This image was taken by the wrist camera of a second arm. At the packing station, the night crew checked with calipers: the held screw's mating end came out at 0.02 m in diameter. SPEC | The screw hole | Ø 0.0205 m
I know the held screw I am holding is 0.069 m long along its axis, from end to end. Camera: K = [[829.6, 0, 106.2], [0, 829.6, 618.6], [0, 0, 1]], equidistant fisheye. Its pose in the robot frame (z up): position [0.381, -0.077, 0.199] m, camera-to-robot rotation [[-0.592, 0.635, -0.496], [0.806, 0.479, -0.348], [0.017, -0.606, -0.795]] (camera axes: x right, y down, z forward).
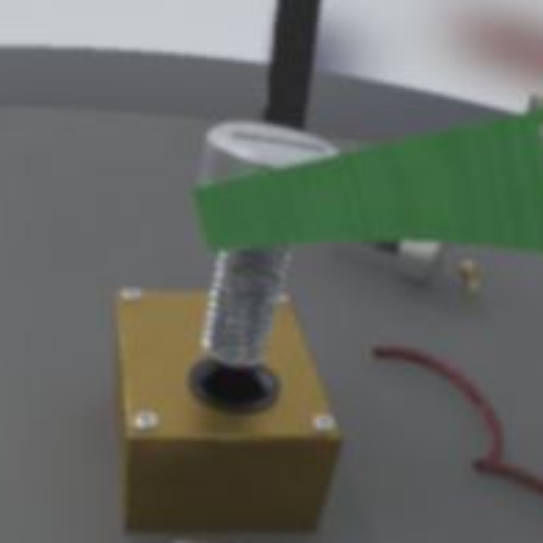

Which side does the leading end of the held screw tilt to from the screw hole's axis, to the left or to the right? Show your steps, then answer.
Leading end at [233, 350]
50 mm back along its center line: [265, 202]
If it were straight, that would be at [252, 204]
The difference has a component of 12.9 px to the right
At about 3.63 px/mm, that's 12.9 / 3.63 = 3.6 mm
Its top leans asin(3.6 / 50) = 4° that way, so its leading end points to the left
Final answer: Left
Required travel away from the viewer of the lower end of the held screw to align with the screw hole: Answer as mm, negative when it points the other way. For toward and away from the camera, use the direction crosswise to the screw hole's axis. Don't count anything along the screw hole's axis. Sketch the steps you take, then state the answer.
Leading end at [233, 350], screw hole at [234, 381]
Gap along the axis ≈ 11.3 mm
Pushed straight in, it lands at [229, 379]
Its miss has a component of 0.7 px away from the viewer
Scale that way ≈ 1.8 px/mm
Offset = 0.7 / 1.8 = 0.4 mm
Final answer: -0.4
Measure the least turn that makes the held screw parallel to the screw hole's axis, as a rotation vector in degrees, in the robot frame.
[2, 5, 0]
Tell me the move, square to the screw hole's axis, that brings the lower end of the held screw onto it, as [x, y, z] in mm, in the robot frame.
[-0.4, 1.9, 0.0]
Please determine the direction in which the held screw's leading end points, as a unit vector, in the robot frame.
[0.10, -0.03, -0.99]
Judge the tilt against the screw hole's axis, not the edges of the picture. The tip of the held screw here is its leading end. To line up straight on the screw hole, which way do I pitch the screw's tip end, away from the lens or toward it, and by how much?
Away from the lens, 4°
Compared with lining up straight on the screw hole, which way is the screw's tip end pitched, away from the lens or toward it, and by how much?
Toward the lens, 4°
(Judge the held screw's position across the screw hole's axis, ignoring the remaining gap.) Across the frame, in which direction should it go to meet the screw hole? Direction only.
right
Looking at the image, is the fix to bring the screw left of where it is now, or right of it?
The fix is to bring it right.
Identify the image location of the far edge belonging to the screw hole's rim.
[237, 363]
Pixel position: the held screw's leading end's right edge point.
[261, 356]
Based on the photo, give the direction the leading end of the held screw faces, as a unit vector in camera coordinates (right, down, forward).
[-0.10, 0.65, 0.76]
